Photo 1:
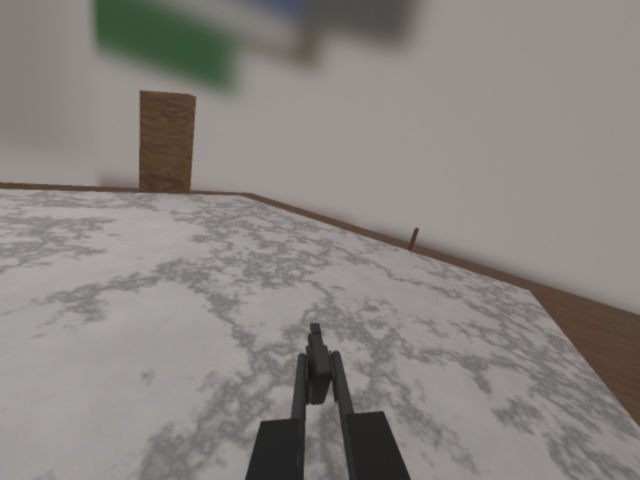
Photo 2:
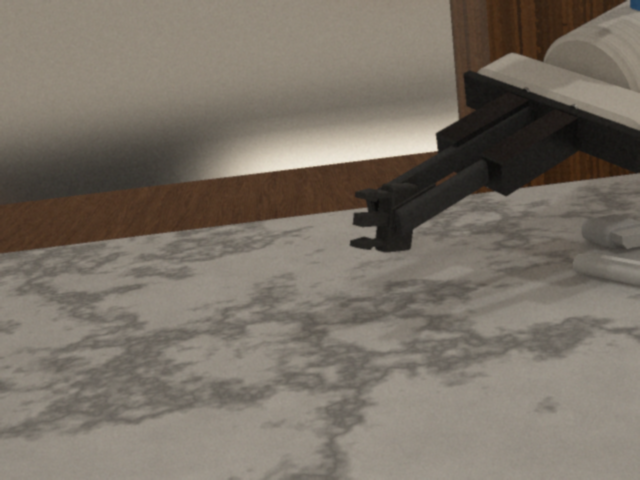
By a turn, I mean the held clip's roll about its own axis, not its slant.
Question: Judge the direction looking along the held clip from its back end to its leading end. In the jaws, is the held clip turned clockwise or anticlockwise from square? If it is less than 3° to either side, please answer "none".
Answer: Clockwise

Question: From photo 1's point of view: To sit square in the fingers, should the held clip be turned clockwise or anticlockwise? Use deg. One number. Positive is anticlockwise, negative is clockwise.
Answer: 11

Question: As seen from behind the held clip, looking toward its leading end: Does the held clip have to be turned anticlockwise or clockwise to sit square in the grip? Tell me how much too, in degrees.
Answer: Anticlockwise, 11°
